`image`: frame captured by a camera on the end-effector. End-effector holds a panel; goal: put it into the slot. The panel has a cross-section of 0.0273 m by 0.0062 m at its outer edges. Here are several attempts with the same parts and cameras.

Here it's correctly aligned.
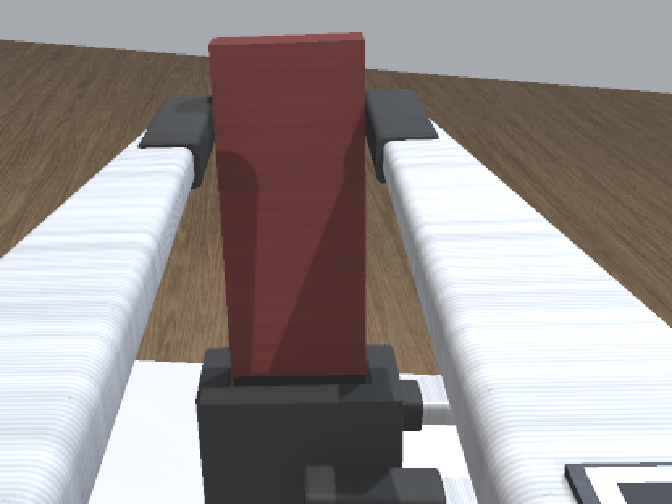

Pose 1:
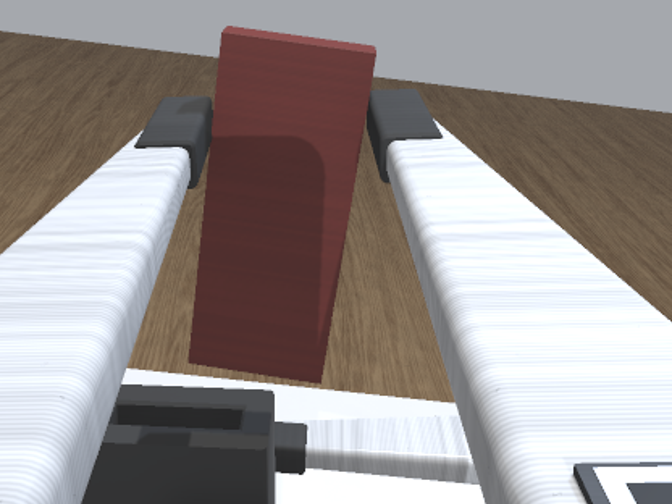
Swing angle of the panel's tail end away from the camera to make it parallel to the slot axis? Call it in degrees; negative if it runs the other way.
1
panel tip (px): (255, 365)
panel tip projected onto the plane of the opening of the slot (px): (256, 420)
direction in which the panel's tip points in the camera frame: [-0.12, 0.94, 0.33]

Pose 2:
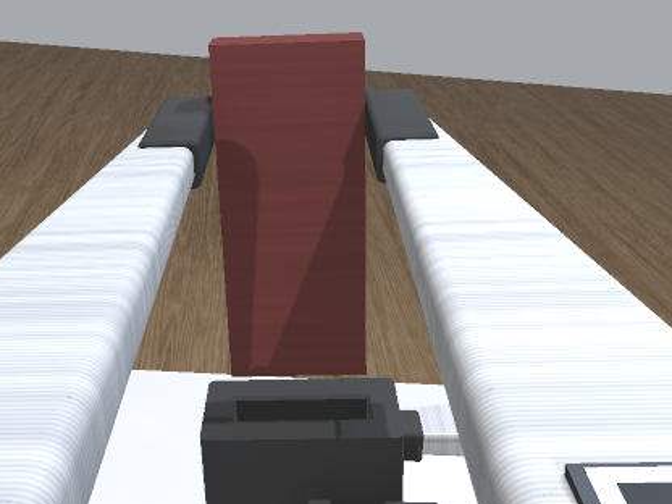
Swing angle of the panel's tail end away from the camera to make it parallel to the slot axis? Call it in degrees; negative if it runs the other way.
0
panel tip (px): (298, 367)
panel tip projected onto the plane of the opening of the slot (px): (300, 407)
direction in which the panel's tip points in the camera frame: [0.04, 0.94, 0.33]
